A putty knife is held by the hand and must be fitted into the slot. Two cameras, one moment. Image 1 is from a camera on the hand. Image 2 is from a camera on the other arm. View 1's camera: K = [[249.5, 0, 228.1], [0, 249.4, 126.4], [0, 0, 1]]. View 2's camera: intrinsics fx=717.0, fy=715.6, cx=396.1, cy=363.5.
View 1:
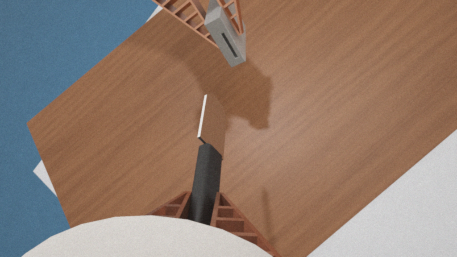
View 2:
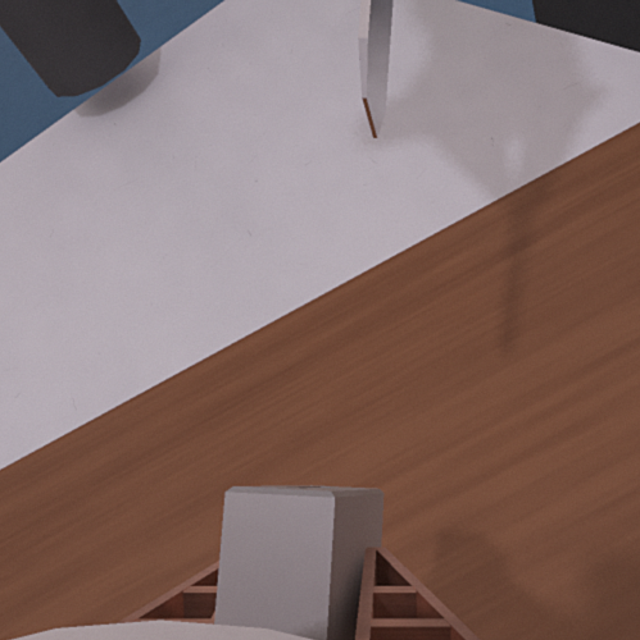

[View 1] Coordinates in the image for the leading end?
x=217, y=99
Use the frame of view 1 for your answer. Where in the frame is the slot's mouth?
x=229, y=46
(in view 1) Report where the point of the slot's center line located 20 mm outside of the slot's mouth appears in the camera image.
x=228, y=58
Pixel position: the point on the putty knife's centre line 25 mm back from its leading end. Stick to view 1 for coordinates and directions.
x=213, y=126
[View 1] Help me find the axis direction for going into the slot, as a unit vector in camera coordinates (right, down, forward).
[0.04, -0.74, 0.67]
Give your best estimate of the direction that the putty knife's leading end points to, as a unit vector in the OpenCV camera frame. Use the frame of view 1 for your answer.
[0.05, -0.75, 0.66]
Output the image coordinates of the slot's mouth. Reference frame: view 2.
x=312, y=487
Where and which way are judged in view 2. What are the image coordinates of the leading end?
x=370, y=119
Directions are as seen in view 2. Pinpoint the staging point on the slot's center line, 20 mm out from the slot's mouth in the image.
x=319, y=373
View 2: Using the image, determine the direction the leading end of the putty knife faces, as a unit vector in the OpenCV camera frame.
[-0.06, 0.98, -0.16]
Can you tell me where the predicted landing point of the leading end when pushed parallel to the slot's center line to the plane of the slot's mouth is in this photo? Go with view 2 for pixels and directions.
x=349, y=489
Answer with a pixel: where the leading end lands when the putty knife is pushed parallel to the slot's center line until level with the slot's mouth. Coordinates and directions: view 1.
x=222, y=48
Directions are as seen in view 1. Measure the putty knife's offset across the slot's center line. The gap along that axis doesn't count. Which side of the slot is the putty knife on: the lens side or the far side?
the far side
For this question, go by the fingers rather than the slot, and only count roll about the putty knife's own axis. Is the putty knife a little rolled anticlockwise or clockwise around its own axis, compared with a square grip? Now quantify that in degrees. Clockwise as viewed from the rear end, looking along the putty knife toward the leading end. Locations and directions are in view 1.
30° anticlockwise
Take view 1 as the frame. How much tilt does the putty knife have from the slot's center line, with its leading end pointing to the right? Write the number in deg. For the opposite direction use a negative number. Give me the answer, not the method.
0
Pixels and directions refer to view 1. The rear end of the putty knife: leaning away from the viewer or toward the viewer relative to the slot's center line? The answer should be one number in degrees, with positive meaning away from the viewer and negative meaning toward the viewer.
1
